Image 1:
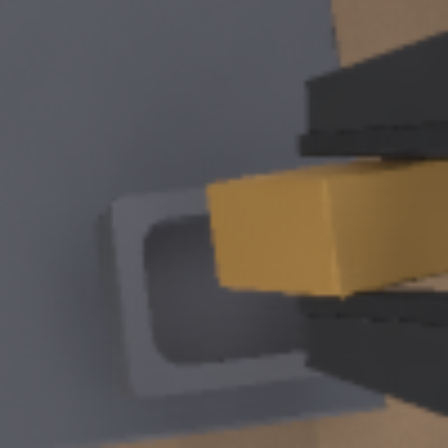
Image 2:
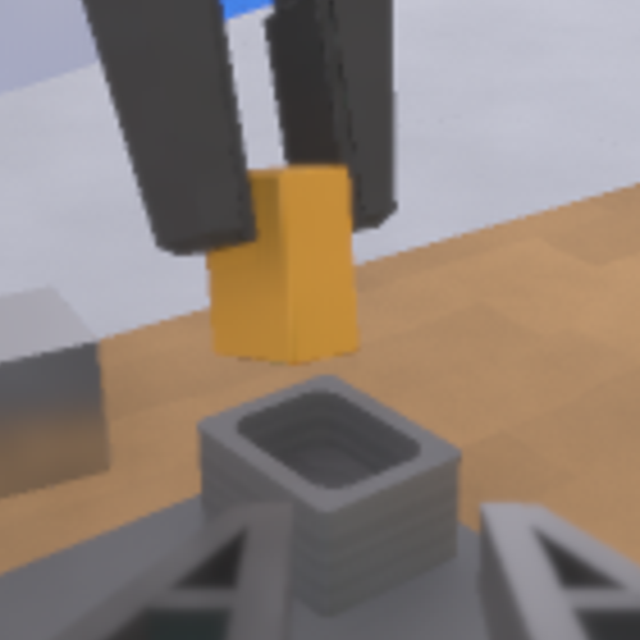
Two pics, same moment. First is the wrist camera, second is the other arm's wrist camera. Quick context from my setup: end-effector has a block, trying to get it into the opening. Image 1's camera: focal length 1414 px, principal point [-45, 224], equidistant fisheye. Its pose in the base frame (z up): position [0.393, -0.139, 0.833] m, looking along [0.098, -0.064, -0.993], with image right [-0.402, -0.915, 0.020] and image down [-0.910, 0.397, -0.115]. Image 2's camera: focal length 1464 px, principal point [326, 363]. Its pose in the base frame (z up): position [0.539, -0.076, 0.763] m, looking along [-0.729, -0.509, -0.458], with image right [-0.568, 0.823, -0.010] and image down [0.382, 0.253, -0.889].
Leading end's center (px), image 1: [279, 224]
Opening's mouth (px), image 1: [244, 284]
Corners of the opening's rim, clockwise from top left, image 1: [138, 220], [328, 200], [346, 346], [156, 370]
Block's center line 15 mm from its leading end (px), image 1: [349, 224]
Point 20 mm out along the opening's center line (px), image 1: [282, 270]
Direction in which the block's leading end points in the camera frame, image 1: [-0.30, 0.00, 0.95]
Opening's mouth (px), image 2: [326, 437]
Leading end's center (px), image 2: [285, 353]
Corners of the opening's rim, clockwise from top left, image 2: [223, 423], [325, 385], [433, 450], [328, 495]
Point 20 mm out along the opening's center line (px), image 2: [325, 312]
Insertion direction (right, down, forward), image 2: [0.01, 0.89, 0.46]
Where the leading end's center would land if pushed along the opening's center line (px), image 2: [287, 445]
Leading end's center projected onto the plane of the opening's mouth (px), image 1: [250, 237]
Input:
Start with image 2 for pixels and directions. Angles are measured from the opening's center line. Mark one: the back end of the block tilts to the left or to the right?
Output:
left
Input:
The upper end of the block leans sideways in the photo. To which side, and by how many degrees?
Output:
Left, 3°
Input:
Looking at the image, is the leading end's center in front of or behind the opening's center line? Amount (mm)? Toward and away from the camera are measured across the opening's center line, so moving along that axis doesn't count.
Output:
2.1 mm in front
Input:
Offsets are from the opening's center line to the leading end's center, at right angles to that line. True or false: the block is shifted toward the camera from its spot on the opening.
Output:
True
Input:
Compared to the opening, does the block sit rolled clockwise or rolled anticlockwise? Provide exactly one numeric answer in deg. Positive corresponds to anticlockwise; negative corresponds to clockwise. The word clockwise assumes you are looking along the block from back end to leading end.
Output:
4
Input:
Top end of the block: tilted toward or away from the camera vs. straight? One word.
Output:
away
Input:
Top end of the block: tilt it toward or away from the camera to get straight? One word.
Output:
toward
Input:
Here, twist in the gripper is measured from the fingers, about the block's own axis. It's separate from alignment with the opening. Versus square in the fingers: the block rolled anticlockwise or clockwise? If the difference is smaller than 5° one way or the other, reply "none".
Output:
Anticlockwise
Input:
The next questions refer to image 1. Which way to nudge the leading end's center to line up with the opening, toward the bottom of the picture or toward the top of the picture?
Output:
Down
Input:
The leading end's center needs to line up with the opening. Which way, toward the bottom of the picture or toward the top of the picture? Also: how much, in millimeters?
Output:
5.9 mm down
